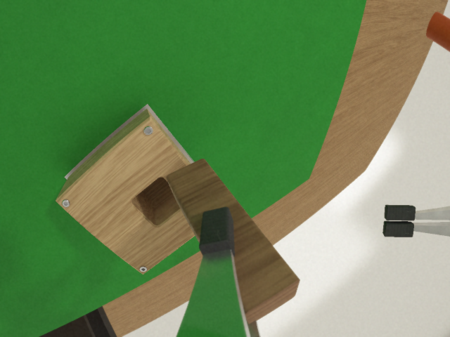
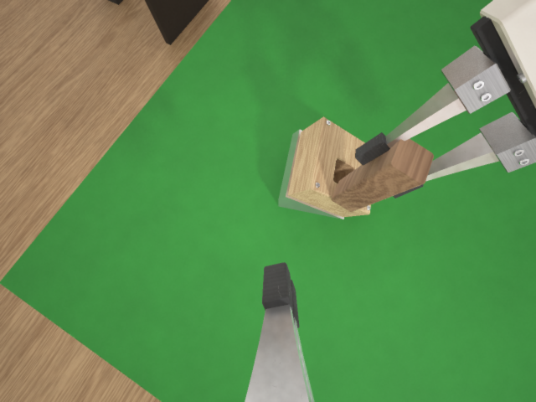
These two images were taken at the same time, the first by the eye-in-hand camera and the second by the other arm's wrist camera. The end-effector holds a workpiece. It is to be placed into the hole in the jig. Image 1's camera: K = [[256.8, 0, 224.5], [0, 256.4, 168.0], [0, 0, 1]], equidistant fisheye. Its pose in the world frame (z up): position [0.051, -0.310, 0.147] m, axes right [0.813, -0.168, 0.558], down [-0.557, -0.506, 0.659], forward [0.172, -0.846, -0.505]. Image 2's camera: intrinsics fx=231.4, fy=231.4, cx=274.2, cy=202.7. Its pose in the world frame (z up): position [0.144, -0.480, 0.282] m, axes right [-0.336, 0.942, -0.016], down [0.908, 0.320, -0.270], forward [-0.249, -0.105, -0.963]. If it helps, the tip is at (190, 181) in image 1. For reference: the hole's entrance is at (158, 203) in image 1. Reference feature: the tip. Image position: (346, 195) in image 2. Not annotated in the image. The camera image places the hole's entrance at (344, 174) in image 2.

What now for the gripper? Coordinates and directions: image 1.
Tilt the workpiece's back end 5° to the left and 18° nearer to the camera, pivoting on its tip. Turn it 17° anticlockwise, as seen from its back end. Move the workpiece 22.9 mm to the left and 9.2 mm further from the camera. Then guide it straight in.
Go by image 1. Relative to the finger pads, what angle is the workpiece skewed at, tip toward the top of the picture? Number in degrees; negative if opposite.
18
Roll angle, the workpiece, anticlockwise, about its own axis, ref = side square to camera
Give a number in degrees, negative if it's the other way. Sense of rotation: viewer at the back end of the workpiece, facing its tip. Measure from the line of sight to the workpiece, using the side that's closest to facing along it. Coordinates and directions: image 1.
-9
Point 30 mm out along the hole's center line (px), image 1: (165, 229)
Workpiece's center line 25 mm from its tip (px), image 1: (208, 209)
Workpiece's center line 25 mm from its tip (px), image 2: (360, 188)
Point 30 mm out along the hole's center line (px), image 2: (369, 166)
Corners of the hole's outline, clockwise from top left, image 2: (337, 157), (354, 167), (351, 190), (333, 181)
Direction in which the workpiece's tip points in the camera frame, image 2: [-0.20, 0.24, 0.95]
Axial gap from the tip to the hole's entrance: 5.3 mm
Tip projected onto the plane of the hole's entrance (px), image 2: (342, 196)
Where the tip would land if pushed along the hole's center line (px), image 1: (188, 178)
